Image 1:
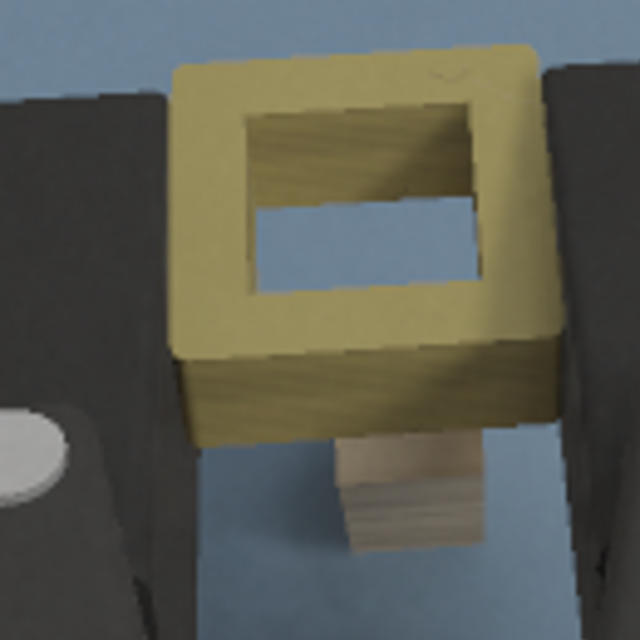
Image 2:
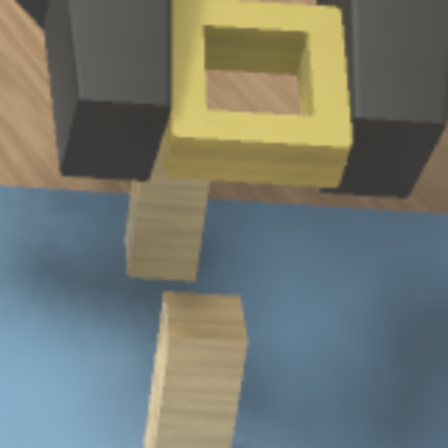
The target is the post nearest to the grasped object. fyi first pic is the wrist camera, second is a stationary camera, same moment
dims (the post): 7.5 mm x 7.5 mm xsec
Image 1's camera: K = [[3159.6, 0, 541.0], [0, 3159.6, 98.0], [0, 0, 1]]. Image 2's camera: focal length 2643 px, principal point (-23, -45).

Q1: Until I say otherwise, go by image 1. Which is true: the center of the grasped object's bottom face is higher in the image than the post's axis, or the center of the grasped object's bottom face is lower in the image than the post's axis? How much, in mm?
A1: Lower, 0.1 mm
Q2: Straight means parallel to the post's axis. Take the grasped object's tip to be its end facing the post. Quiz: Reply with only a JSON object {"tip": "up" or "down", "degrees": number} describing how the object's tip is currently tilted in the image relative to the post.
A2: {"tip": "down", "degrees": 22}
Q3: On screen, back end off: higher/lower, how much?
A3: Higher, 22°
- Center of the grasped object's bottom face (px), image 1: (368, 289)
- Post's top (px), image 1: (407, 408)
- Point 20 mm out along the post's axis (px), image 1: (396, 305)
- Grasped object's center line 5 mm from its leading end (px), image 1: (363, 219)
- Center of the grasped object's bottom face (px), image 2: (247, 113)
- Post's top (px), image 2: (205, 316)
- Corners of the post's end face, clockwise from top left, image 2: (164, 291), (240, 296), (247, 341), (169, 336)
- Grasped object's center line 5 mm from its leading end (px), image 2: (255, 81)
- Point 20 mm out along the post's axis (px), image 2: (231, 142)
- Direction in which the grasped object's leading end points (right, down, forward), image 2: [-0.07, 0.65, 0.76]
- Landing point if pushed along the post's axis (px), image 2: (217, 316)
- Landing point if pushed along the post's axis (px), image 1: (384, 410)
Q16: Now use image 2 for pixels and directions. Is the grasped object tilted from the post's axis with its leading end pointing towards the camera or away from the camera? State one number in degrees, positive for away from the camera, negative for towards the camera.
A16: +22
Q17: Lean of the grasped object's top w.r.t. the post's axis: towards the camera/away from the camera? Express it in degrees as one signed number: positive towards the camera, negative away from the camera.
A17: +22
